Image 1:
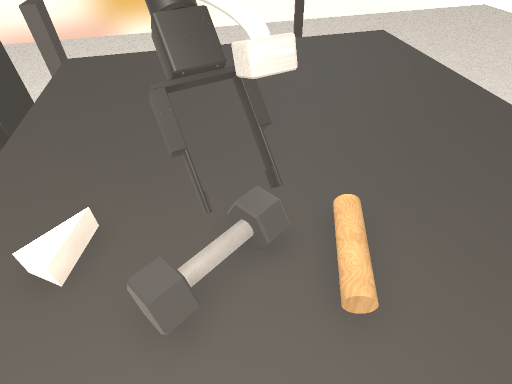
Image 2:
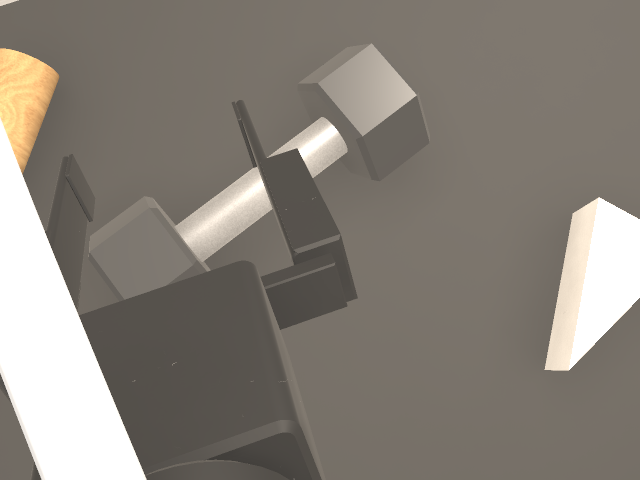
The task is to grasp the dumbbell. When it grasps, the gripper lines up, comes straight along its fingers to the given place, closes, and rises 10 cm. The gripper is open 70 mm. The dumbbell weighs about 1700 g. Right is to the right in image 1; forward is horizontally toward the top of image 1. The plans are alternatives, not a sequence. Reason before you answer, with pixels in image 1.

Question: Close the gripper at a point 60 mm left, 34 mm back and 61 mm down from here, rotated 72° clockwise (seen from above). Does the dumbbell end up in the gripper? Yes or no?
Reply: Open fingertips: (169, 246) and (210, 285)
Their height above the table: 45 mm
Way in: clear.
The fingers overlap it by 9 mm from their tips.
They meet a corner or a slope.
That's too steep for friction to hold.
Answer: No

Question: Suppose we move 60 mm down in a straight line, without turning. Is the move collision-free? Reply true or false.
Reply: Path of the gripper's tip: (244, 199) to (246, 238)
Height above the table: 106 mm to 46 mm
After 42 mm, a finger hits the dumbbell at (268, 208).
Answer: false
